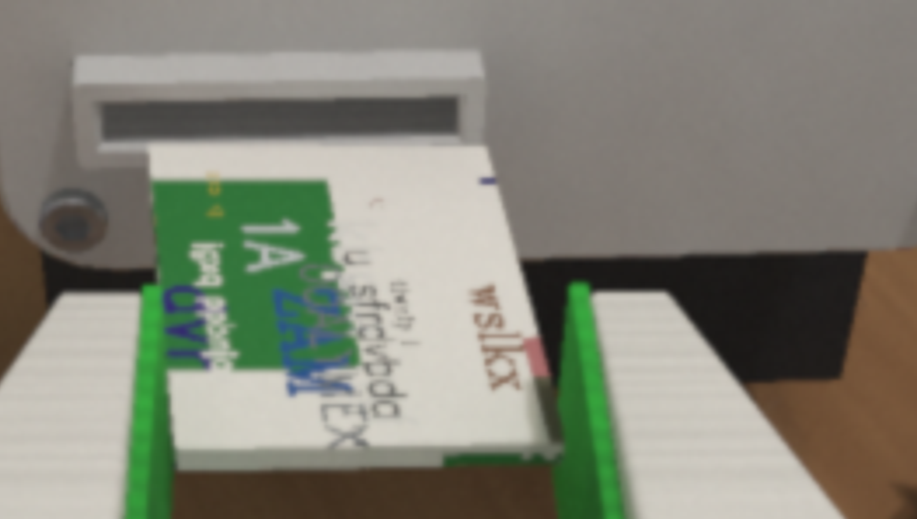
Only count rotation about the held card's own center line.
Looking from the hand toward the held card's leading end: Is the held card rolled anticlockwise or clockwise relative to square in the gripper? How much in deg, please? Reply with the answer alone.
clockwise, 4.0°

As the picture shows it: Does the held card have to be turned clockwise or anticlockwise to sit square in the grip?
anticlockwise

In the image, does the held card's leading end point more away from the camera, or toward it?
away
